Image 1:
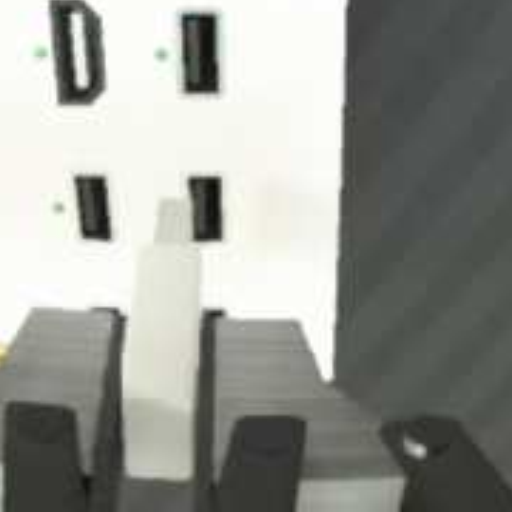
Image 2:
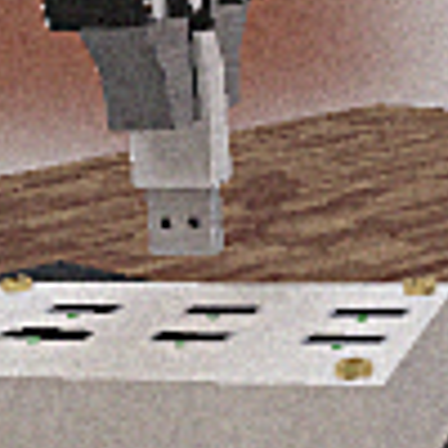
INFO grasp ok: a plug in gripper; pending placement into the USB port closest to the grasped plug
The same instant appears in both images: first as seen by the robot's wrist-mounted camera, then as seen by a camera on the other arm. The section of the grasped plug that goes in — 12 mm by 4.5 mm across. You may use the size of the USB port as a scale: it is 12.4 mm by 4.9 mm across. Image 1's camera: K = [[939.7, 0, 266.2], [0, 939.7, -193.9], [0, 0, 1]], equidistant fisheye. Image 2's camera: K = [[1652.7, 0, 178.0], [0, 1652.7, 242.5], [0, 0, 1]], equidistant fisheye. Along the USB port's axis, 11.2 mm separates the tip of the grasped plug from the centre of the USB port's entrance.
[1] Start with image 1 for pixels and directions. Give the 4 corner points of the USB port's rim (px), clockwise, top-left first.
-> (187, 176), (221, 175), (223, 242), (191, 242)
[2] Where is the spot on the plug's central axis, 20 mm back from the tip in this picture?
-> (166, 330)
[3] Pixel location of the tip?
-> (174, 232)
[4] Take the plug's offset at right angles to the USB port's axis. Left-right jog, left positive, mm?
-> -4.2 mm
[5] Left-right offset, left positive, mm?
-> 4.2 mm
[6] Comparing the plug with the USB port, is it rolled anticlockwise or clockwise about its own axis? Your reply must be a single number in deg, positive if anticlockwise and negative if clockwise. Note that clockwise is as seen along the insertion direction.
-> -3.2
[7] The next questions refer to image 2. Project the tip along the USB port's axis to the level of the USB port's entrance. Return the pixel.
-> (192, 316)
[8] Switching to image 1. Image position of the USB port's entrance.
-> (206, 210)
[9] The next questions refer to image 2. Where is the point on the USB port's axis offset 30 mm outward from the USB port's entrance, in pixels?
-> (209, 140)
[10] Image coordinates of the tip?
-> (187, 252)
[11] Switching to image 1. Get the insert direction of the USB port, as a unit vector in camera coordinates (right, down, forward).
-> [-0.03, -0.19, 0.98]
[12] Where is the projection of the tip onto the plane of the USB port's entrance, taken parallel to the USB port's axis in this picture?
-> (178, 187)
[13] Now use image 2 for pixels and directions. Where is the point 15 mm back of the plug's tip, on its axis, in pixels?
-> (180, 166)
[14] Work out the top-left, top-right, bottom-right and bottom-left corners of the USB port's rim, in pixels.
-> (184, 314), (193, 306), (260, 307), (252, 314)
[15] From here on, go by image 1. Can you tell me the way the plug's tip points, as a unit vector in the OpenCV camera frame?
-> [-0.03, -0.19, 0.98]
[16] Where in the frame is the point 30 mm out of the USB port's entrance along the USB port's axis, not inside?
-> (200, 348)
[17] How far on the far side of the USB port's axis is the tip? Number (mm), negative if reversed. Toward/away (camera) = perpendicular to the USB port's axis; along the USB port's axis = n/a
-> -3.9
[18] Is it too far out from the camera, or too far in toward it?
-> Too far in toward the camera, 3.9 mm.
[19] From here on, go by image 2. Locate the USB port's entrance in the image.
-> (222, 310)
